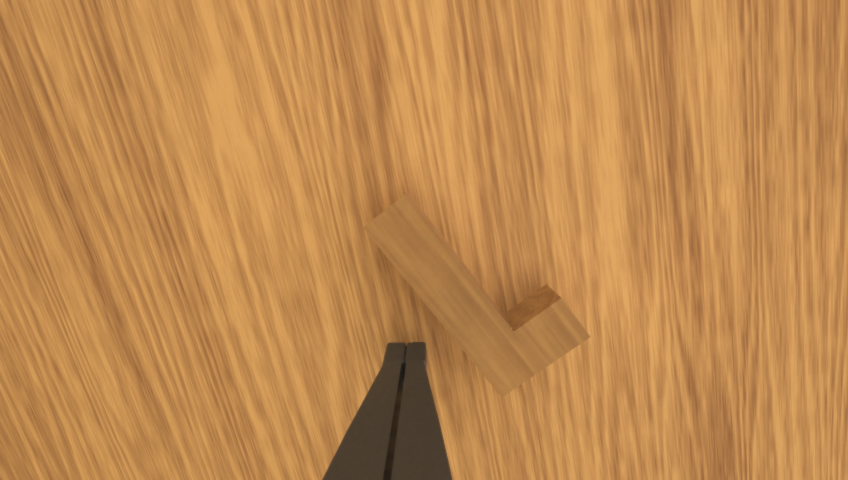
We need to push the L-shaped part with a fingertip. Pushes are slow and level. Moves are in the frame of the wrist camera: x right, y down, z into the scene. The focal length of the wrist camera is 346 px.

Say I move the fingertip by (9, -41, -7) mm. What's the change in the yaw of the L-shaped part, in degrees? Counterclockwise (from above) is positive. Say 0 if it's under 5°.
-20
